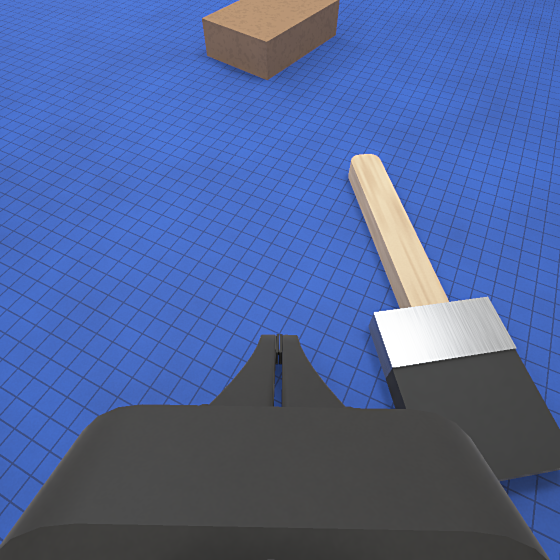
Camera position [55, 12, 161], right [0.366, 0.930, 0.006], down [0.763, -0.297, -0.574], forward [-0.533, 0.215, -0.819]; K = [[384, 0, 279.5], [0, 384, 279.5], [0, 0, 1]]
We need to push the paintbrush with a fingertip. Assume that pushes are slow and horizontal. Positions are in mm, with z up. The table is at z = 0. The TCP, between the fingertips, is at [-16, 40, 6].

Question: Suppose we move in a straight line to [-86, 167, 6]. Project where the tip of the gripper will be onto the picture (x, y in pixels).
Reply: [429, 174]

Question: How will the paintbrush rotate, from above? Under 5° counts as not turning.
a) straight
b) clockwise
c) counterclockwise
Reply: b
